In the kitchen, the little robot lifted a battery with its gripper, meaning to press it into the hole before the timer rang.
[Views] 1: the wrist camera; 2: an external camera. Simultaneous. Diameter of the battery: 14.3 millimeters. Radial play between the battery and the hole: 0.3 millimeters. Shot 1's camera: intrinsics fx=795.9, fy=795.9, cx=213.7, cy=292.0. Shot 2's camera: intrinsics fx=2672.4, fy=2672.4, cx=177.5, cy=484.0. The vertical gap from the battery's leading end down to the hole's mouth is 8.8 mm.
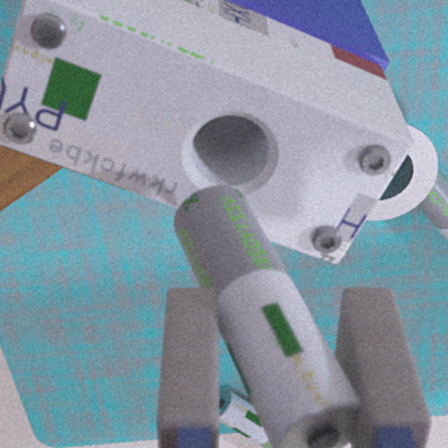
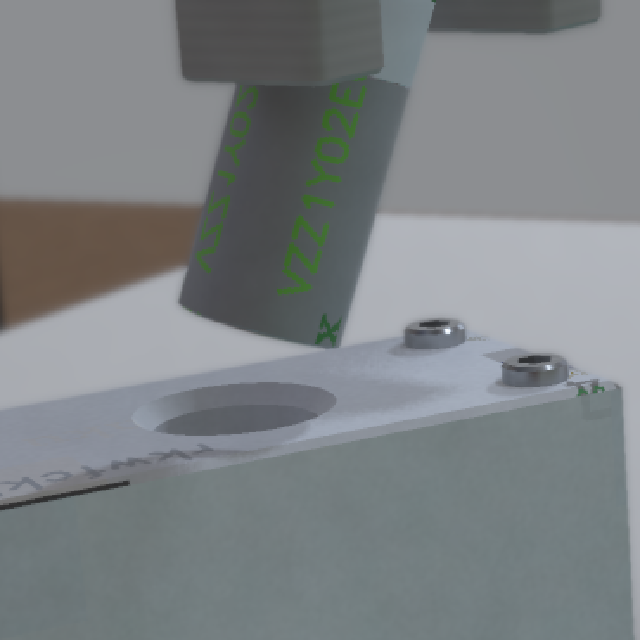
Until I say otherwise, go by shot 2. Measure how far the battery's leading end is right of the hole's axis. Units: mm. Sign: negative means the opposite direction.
2.7
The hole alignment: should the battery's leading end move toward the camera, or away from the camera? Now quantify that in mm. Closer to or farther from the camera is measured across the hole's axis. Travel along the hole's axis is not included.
away, 8.0 mm
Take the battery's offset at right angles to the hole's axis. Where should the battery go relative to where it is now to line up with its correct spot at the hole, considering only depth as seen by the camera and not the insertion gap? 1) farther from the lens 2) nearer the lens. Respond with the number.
1
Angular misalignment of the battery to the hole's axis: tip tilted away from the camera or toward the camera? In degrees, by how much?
toward, 7.0 degrees
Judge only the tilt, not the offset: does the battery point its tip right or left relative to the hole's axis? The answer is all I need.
left
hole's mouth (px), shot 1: (230, 155)
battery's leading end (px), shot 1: (210, 215)
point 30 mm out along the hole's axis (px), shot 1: (233, 245)
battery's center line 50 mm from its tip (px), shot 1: (321, 436)
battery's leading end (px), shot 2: (257, 328)
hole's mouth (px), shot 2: (234, 408)
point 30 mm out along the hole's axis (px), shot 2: (203, 68)
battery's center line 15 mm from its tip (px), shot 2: (304, 155)
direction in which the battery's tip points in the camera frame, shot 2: [-0.26, 0.95, 0.15]
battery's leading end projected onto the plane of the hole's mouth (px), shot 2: (266, 428)
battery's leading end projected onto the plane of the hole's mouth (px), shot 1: (210, 190)
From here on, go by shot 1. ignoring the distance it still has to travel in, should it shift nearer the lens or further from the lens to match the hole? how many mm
nearer the lens, 7.4 mm
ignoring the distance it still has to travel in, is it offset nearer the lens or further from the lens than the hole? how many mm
further from the lens, 7.4 mm
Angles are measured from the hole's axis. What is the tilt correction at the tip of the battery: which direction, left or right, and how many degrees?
Right, 18.6°
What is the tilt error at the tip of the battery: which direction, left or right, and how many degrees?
Left, 18.6°
